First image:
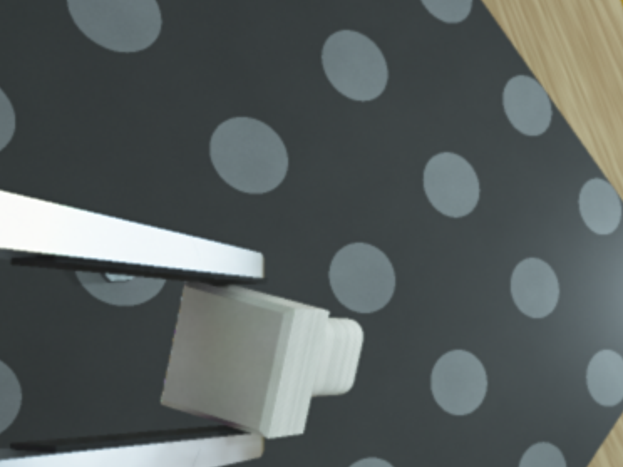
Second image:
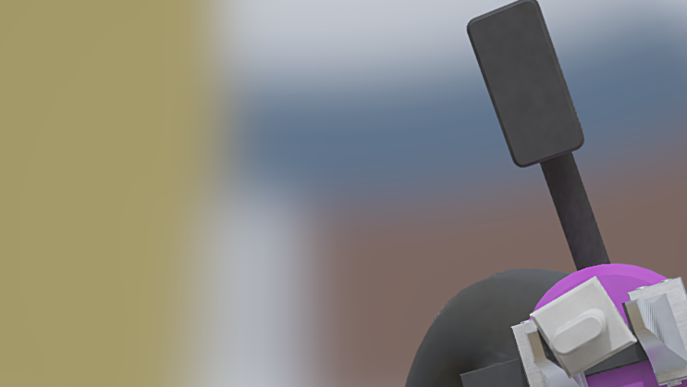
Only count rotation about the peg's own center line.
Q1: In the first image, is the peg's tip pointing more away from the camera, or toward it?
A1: away
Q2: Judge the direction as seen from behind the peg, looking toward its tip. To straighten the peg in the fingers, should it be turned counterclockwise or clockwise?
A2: counterclockwise
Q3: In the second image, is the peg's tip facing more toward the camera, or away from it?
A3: toward
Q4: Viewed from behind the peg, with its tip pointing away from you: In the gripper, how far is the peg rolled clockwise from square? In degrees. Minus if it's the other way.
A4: 14
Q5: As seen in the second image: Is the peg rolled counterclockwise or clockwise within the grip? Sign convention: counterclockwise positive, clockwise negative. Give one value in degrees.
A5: 14
